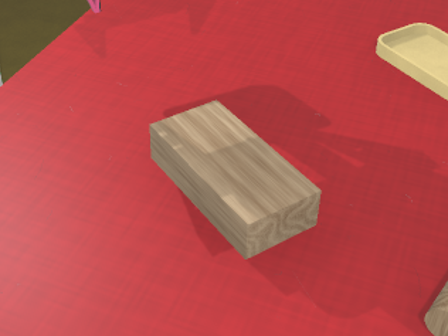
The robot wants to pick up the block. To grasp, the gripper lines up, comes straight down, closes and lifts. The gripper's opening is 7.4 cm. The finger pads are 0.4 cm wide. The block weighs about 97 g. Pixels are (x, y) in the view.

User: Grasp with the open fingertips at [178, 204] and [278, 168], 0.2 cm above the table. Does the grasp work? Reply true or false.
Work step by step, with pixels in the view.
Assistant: Way in: clear.
The fingers overlap it by 2.5 cm from their tips.
Width at the pads: 5.2 cm
Once gripped, the pads press on it about 5° from head-on.
Weight: about 97 g
Center of mass: [229, 172], 0.2 cm horizontally from the middle of where it's gripped
The pads can hold that.
Answer: true
